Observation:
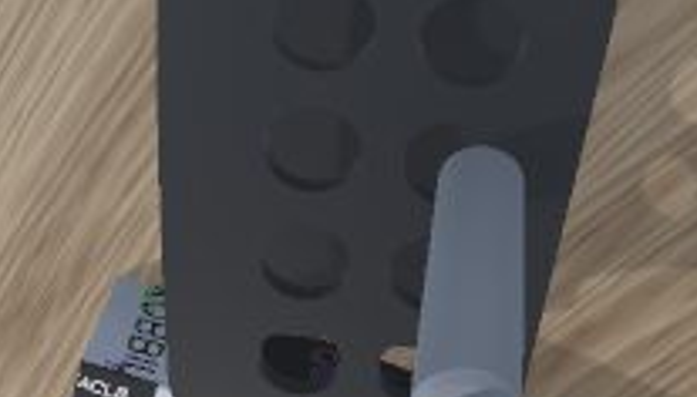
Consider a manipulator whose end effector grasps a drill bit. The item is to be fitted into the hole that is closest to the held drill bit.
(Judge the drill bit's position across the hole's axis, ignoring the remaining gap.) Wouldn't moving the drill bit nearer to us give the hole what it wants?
Yes

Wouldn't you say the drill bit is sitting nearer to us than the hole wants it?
No

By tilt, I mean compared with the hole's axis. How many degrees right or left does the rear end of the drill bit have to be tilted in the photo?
2° right.

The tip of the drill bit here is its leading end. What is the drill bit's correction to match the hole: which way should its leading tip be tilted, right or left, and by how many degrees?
Left, 2 degrees

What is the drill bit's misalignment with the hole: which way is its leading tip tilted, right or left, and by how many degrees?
Right, 2 degrees

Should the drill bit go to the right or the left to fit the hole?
It should go to the left.

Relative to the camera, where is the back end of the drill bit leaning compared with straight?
Away from the camera
